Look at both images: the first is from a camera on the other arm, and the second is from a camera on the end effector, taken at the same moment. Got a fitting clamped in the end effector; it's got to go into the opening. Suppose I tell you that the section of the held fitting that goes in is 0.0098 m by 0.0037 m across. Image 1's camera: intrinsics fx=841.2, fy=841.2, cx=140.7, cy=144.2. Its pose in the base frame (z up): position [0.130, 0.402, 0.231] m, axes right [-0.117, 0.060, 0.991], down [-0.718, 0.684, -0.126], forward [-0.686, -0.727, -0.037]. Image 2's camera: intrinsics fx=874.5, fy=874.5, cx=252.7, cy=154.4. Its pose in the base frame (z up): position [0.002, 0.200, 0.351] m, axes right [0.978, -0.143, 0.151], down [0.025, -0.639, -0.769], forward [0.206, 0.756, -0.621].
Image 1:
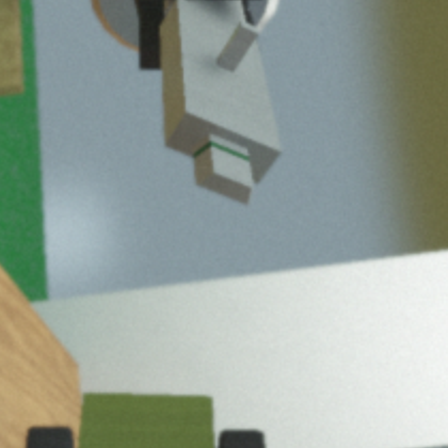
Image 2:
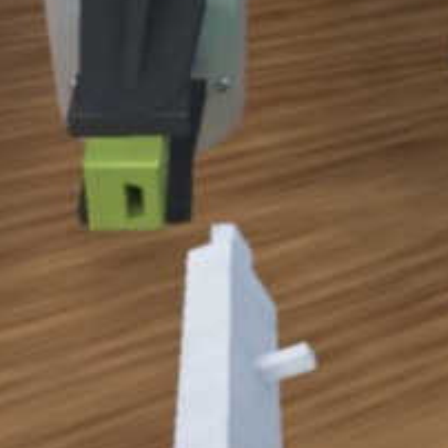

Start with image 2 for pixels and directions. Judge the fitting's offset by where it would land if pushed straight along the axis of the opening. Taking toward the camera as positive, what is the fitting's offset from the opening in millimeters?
14 mm
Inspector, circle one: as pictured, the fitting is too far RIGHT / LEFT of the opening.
Right
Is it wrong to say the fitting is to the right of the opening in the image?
No
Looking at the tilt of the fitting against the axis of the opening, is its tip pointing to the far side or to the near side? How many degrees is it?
2° to the near side
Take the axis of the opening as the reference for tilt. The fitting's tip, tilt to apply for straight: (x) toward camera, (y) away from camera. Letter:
y
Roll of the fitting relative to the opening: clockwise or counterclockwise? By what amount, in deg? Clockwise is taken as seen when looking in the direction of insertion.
26° counterclockwise
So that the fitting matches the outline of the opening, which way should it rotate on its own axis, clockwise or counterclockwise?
Clockwise
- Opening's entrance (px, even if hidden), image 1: (143, 414)
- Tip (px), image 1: (228, 187)
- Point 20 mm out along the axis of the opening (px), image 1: (146, 310)
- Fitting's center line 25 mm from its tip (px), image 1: (217, 102)
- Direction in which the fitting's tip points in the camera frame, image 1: [0.00, 0.58, -0.81]
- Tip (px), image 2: (233, 239)
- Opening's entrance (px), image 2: (134, 201)
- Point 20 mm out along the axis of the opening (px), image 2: (128, 264)
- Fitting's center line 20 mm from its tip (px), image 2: (232, 321)
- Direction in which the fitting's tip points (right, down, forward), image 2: [-0.01, -0.59, 0.81]
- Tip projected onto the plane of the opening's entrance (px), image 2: (229, 152)
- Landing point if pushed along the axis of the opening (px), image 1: (239, 324)
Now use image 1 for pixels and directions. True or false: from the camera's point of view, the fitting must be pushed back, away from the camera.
True
